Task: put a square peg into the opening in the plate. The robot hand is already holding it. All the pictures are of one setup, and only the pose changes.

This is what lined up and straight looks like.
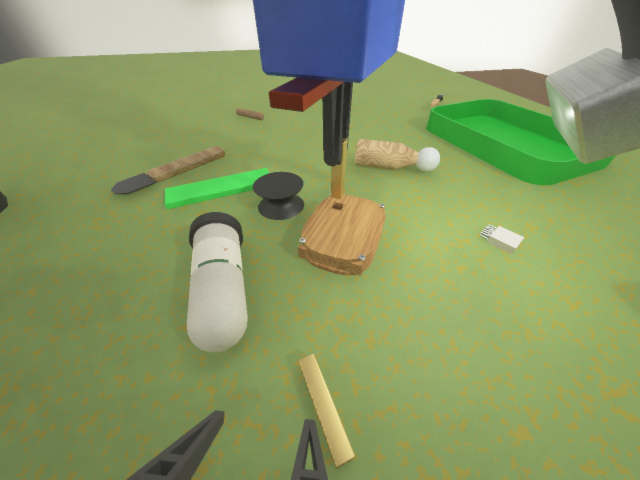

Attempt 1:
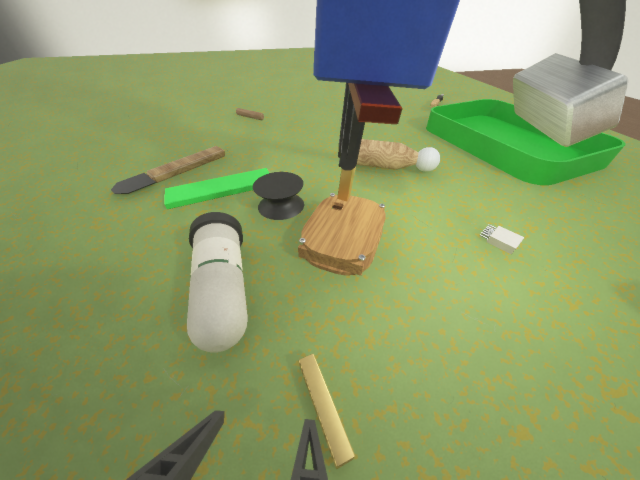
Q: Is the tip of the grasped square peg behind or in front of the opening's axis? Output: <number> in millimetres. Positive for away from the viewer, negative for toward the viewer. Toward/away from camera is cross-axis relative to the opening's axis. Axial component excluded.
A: -3.9

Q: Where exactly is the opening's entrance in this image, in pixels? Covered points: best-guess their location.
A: [336, 205]

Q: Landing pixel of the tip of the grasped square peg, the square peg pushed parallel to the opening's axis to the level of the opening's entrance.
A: [342, 209]

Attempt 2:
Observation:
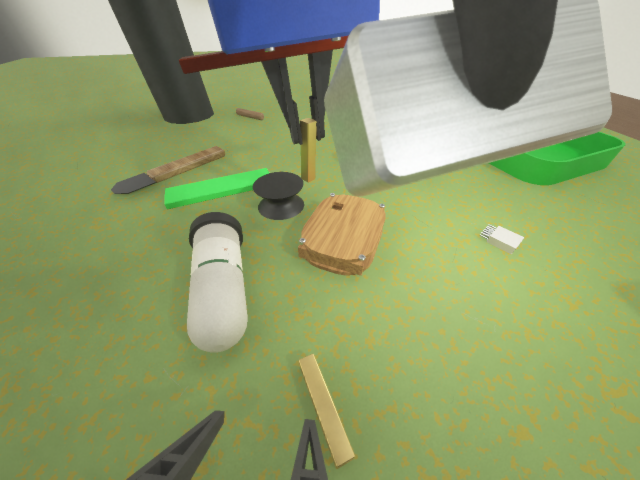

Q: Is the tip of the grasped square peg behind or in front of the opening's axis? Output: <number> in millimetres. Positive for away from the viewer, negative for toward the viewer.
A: 10.1

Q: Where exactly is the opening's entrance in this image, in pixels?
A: [336, 205]

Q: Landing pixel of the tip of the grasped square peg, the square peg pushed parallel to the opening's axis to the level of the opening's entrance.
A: [309, 198]

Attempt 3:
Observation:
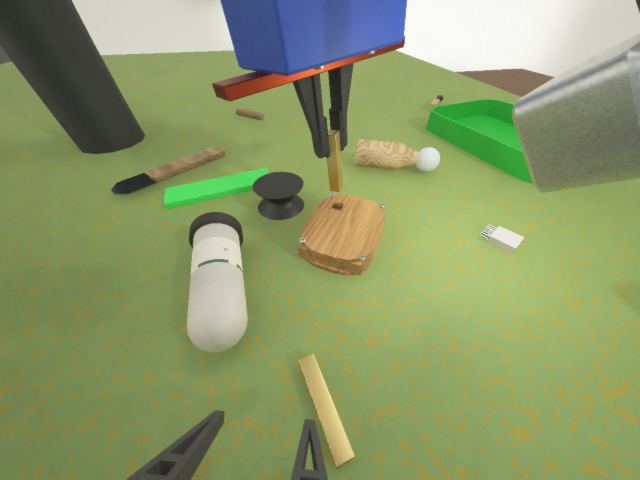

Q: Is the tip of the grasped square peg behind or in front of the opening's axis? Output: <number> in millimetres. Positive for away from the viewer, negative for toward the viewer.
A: 4.4

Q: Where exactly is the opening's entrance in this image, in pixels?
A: [336, 205]

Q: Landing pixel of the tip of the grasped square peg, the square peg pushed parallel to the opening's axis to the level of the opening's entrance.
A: [335, 202]

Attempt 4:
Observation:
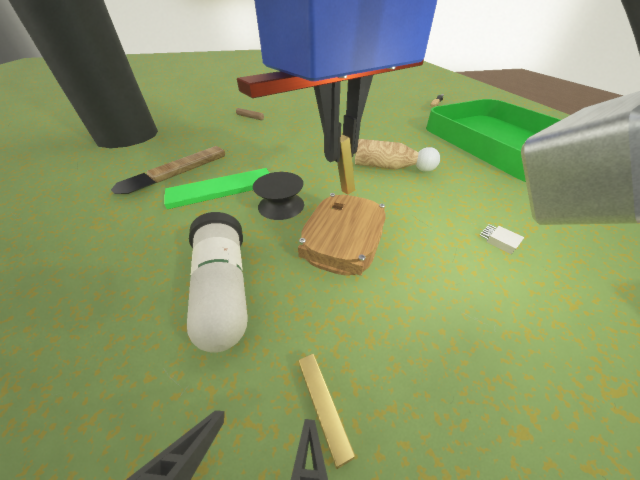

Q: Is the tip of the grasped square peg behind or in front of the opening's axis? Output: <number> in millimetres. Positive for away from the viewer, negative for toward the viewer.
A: 8.9

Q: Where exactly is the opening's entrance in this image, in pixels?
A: [336, 205]

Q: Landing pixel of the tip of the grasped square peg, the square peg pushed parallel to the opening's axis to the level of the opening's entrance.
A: [347, 199]

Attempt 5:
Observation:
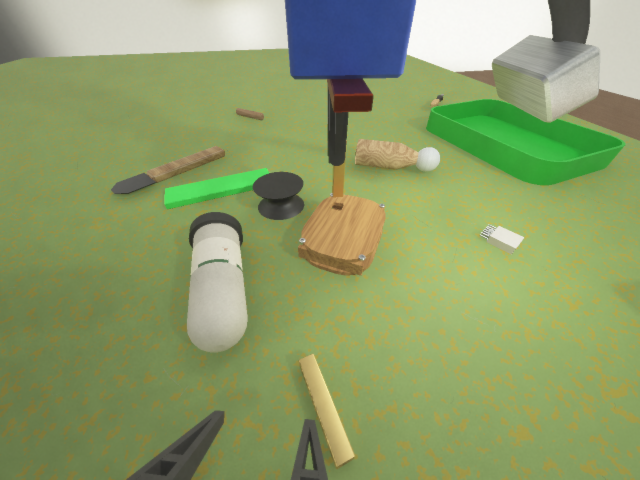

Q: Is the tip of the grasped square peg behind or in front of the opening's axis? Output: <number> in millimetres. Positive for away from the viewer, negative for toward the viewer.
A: 1.3

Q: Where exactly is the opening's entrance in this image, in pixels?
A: [336, 205]

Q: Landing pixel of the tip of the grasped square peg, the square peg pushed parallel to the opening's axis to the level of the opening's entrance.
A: [337, 204]

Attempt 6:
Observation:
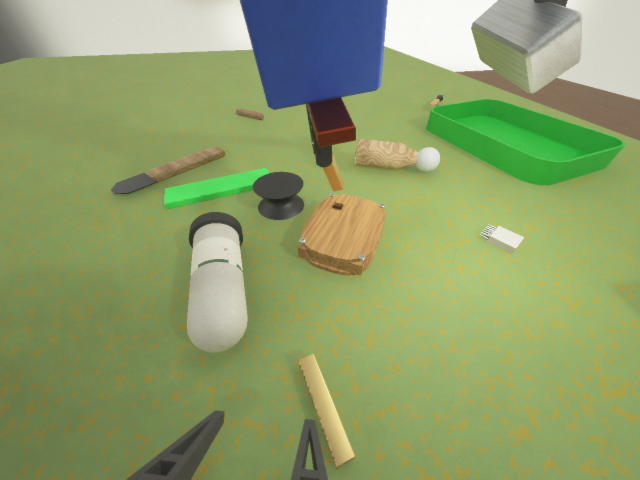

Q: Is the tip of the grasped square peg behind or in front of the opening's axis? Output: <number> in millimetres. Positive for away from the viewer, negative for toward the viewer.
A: 5.1

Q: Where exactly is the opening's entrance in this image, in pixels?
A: [336, 205]

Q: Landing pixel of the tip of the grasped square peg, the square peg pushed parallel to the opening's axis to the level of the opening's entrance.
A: [337, 202]

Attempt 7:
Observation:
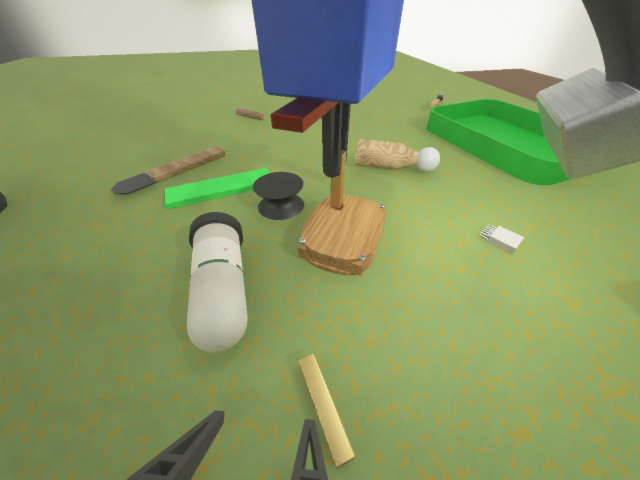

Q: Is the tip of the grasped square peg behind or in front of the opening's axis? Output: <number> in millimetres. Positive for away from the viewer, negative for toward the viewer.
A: 0.0

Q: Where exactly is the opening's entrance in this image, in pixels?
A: [336, 205]

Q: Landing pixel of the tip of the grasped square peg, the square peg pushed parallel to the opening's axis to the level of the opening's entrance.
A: [336, 205]
